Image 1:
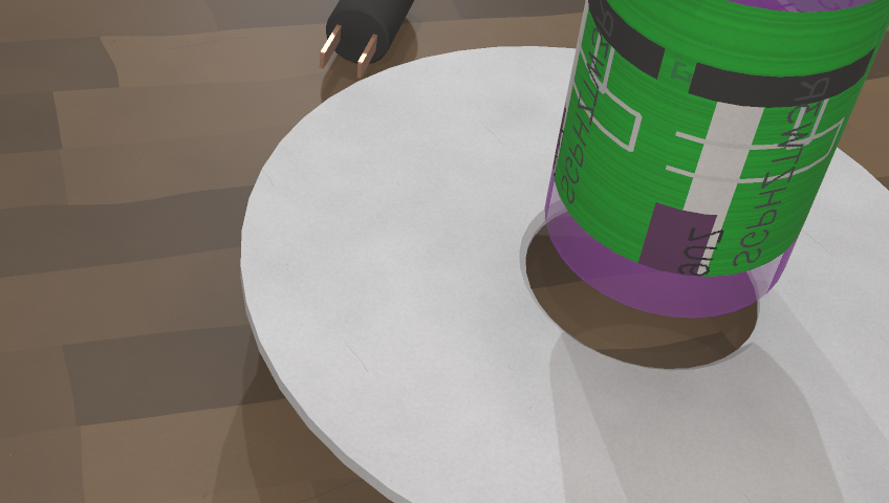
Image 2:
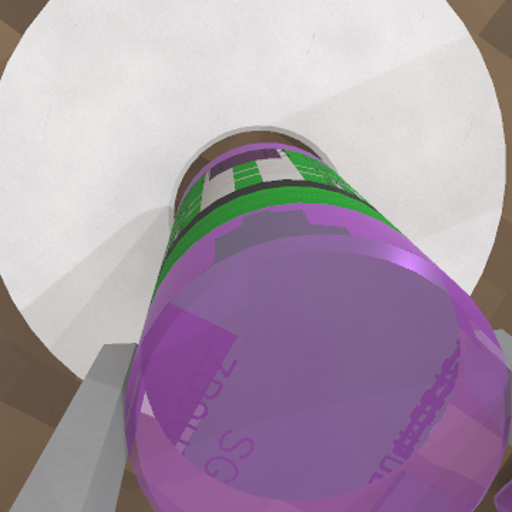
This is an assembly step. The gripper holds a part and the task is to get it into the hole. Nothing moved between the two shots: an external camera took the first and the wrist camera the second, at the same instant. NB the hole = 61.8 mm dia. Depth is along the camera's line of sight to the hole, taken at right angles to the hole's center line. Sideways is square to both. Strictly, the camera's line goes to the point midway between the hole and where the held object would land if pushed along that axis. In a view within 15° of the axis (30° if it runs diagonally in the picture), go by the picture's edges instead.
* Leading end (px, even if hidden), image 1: [664, 228]
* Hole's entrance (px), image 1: [644, 273]
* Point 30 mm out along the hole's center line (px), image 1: [674, 185]
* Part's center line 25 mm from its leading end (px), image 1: [687, 154]
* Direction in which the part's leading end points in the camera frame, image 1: [-0.08, 0.67, 0.73]
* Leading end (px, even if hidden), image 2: [265, 231]
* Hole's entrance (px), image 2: [258, 215]
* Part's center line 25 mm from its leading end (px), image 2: [272, 254]
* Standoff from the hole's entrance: 17 mm
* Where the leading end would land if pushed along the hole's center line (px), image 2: [258, 218]
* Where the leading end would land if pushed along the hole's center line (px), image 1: [648, 275]
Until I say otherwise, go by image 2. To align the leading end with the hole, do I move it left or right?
Right
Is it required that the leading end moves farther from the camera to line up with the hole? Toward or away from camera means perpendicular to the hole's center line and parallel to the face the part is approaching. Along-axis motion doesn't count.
No
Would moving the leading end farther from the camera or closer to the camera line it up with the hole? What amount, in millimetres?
1 mm closer
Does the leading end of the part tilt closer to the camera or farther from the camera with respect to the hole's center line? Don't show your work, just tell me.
Farther
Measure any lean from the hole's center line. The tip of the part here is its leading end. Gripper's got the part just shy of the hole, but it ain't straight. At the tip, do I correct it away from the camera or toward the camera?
Toward
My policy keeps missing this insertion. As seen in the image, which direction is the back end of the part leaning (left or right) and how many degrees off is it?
Left, 4 degrees
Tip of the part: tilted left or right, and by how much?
Right by 4°
